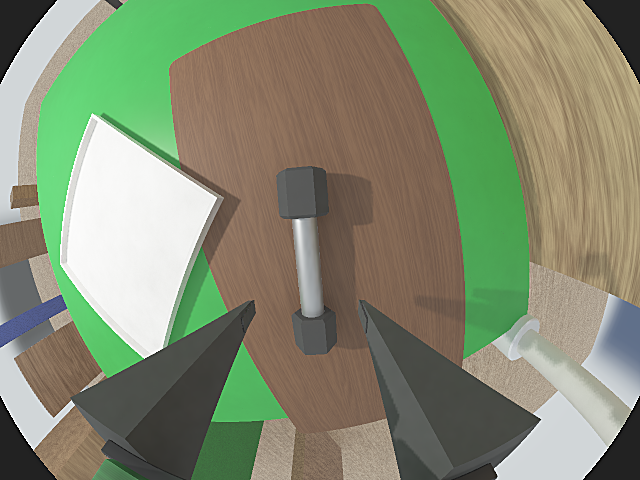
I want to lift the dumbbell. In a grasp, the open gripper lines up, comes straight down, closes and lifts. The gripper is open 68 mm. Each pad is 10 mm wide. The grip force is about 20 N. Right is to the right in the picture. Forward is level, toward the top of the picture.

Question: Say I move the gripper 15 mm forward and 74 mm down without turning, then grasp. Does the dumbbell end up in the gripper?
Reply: No
